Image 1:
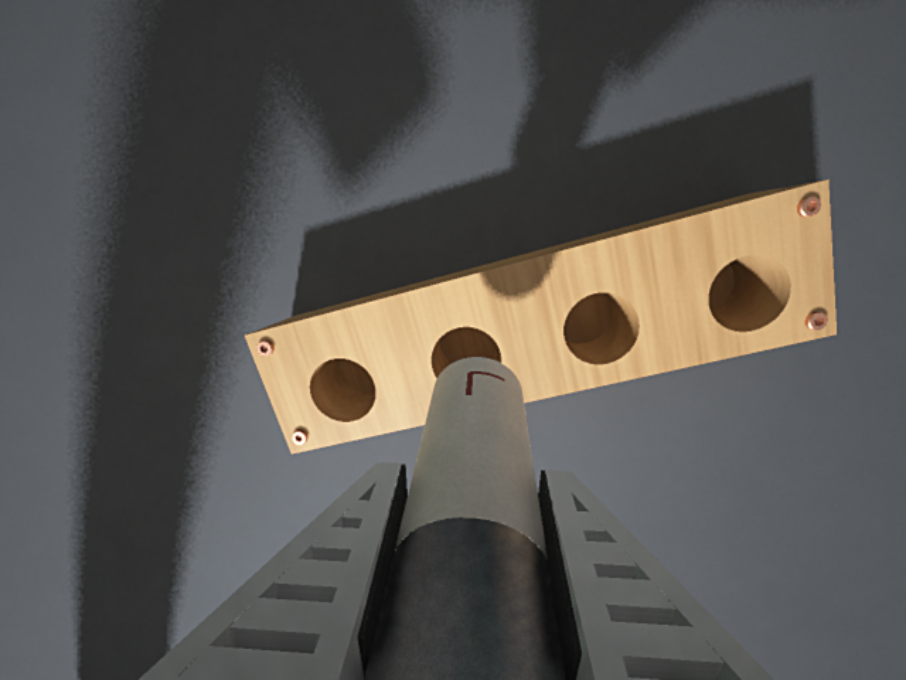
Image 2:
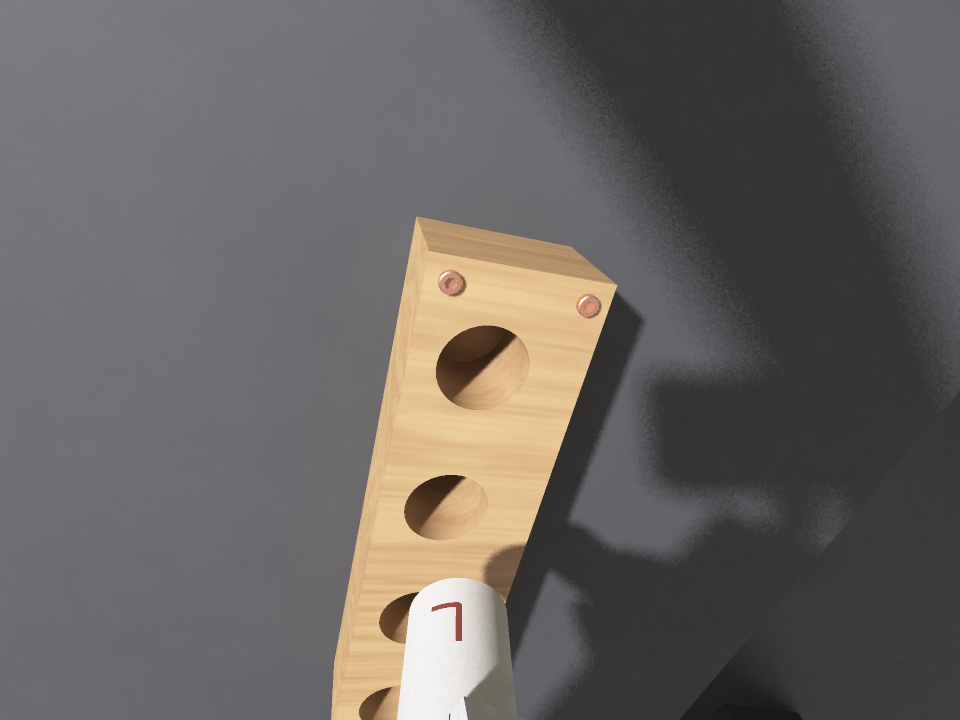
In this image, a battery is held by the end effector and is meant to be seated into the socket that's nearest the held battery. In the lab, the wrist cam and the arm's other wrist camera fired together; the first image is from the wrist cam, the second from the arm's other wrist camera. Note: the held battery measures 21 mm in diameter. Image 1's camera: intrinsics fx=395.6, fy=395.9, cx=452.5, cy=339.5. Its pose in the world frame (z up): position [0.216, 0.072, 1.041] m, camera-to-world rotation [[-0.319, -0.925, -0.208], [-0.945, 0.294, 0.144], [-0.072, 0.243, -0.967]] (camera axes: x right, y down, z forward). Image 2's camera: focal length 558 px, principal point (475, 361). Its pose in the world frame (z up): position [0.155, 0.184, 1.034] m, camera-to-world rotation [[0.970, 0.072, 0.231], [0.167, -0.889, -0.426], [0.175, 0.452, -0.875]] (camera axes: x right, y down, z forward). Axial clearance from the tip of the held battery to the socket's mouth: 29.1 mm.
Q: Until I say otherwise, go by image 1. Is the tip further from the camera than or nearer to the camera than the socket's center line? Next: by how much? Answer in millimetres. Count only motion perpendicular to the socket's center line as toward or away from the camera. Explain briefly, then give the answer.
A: Image 1: tip at (477, 396), socket at (466, 361)
Image 2: tip at (458, 614), socket at (446, 508)
Let g be the gap along the axis, d the offset away from image 1's camera, and s the offset to the right in image 1
s ≈ 3.8 mm
In image 1 it looks 7.7 mm out along the axis: 0.3 g + 0.95 d - 0.05 s = 7.7
In image 2 it looks 22.1 mm out along the axis: 0.67 g - 0.47 d + 0.57 s = 22.1
Solving: g = 29.1 mm, d = -0.9 mm
Answer: 0.9 mm nearer
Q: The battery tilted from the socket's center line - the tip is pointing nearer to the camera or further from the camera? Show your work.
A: If it were straight, the battery would be seen about 22° from end-on
It's seen about 32° from end-on
Its tail end leans 32 - 22 = 10° further from the camera, so its tip points nearer to the camera
Answer: nearer
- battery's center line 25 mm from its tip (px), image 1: (474, 472)
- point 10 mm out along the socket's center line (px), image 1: (464, 371)
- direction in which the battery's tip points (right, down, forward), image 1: [0.08, -0.41, 0.91]
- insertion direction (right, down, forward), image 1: [0.07, -0.24, 0.97]
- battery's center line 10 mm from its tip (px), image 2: (457, 654)
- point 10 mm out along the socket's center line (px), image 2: (451, 536)
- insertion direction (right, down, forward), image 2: [-0.17, -0.45, 0.87]
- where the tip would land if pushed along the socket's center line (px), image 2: (441, 519)
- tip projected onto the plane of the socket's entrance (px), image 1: (478, 360)
